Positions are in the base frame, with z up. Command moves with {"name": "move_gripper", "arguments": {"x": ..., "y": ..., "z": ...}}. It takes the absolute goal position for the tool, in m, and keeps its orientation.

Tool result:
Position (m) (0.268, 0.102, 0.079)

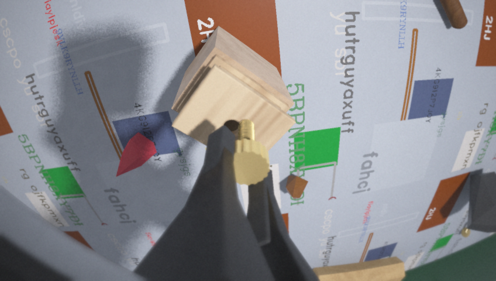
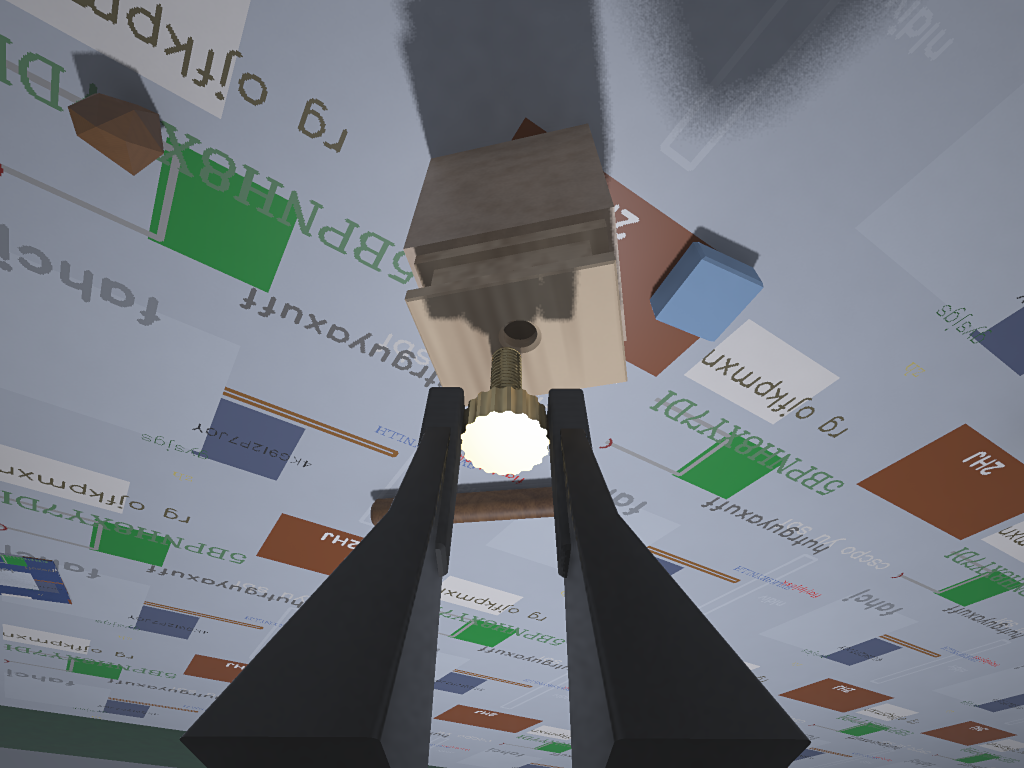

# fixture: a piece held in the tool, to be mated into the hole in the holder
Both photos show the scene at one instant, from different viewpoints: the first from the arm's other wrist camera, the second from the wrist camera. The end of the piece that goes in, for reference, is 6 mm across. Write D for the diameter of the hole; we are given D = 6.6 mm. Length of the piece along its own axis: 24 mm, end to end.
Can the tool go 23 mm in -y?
{"name": "move_gripper", "arguments": {"x": 0.268, "y": 0.079, "z": 0.079}}

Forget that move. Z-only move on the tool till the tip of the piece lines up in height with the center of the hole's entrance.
{"name": "move_gripper", "arguments": {"x": 0.268, "y": 0.102, "z": 0.079}}
